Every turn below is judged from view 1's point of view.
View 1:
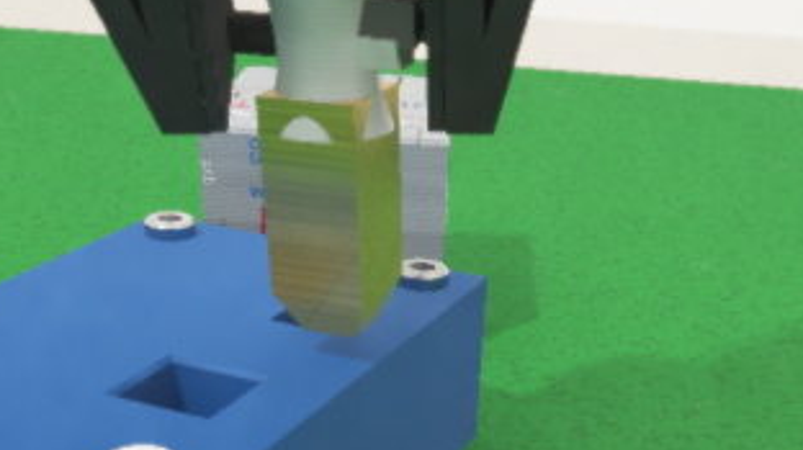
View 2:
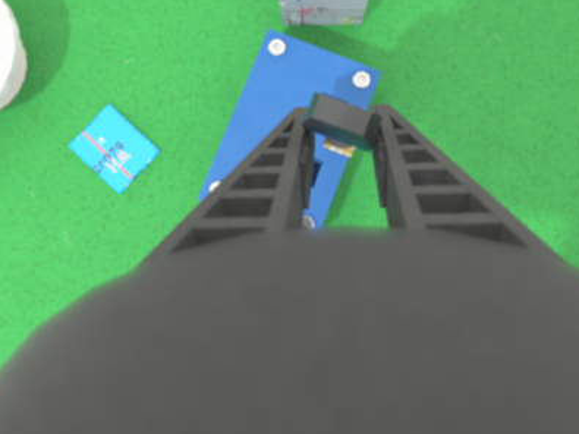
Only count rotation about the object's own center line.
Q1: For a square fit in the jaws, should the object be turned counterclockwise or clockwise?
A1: counterclockwise
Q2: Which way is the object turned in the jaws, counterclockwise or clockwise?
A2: clockwise
